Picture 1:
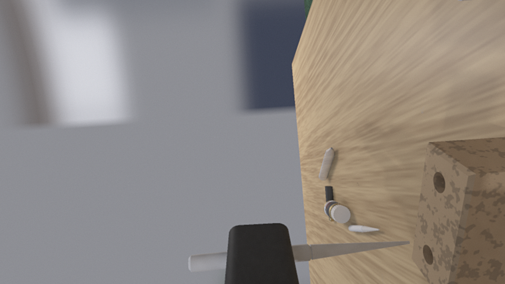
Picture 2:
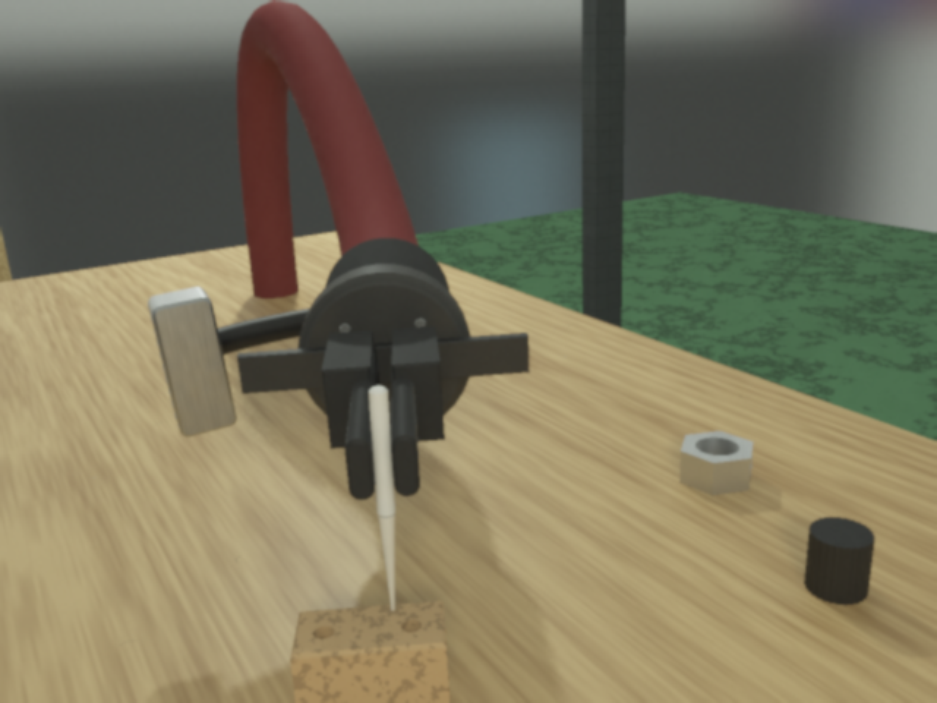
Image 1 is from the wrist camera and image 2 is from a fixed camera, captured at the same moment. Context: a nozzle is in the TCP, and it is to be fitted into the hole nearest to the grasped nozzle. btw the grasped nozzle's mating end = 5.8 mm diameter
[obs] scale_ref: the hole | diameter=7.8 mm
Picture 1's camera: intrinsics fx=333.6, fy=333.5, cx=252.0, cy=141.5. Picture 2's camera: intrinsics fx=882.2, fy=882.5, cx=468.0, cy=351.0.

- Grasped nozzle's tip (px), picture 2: (393, 609)
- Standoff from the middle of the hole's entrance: 8 mm
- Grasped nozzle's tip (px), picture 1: (409, 242)
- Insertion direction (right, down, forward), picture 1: [1.00, -0.07, 0.01]
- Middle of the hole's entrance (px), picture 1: (427, 254)
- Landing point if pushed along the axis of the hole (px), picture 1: (429, 241)
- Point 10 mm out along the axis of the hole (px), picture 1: (403, 256)
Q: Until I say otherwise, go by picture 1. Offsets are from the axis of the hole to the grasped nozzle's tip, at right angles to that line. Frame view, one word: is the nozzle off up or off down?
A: up
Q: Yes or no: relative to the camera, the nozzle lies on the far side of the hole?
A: No
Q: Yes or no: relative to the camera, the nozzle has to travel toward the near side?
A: No
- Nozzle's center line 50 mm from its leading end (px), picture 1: (283, 254)
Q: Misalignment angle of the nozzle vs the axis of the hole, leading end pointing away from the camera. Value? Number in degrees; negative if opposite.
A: 0.7
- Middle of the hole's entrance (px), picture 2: (411, 625)
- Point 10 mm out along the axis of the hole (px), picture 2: (409, 603)
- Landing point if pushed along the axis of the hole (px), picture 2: (394, 627)
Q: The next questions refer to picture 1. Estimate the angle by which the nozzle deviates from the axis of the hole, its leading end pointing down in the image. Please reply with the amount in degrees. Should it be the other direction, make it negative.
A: -1.5
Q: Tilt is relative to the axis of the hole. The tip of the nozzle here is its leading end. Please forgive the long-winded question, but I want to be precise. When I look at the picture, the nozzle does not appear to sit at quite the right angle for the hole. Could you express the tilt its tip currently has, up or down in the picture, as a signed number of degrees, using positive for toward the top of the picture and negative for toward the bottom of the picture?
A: +1.5°
